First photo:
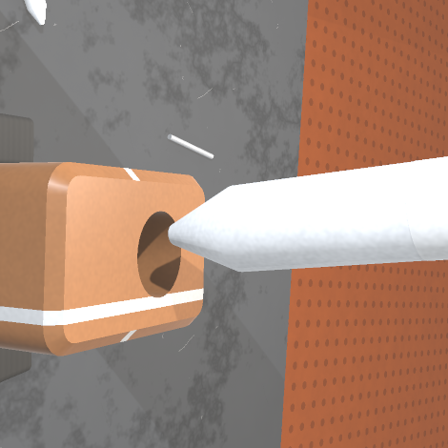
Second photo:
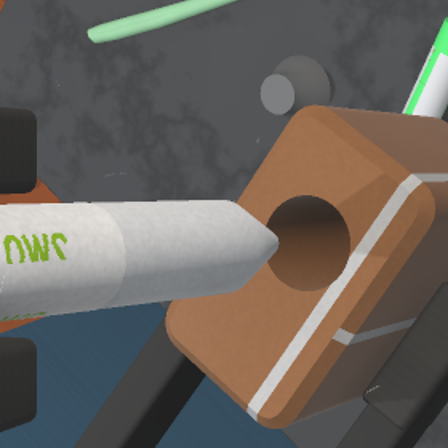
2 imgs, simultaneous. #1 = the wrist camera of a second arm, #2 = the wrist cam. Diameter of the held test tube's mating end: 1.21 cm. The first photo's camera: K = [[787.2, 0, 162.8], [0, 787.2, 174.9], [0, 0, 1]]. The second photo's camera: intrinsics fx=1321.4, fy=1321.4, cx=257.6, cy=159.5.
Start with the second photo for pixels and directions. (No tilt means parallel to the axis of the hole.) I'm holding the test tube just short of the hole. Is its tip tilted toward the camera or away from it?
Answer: Toward the camera.
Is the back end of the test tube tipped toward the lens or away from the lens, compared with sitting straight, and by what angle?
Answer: Away from the lens, 8°
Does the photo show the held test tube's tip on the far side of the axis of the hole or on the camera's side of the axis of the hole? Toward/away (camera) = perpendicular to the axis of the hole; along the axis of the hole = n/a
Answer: Far side
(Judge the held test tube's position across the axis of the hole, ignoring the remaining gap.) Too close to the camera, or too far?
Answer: Too far.
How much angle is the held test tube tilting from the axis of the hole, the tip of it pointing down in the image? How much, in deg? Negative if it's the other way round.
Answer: +1
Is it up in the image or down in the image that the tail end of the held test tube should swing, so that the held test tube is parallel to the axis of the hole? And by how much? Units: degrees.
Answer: Down, 1°
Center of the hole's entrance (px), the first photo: (160, 254)
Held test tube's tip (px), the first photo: (174, 234)
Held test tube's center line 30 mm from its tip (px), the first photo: (370, 215)
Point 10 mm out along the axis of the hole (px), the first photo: (219, 257)
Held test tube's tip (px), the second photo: (269, 243)
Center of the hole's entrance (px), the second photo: (306, 243)
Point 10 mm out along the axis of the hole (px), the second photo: (273, 247)
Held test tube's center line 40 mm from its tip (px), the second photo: (63, 258)
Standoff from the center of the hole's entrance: 0.0036 m
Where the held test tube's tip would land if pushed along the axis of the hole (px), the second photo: (281, 241)
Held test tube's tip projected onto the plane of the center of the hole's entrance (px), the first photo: (153, 233)
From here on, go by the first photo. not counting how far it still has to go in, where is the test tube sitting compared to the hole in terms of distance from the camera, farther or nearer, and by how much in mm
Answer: nearer, 2.3 mm
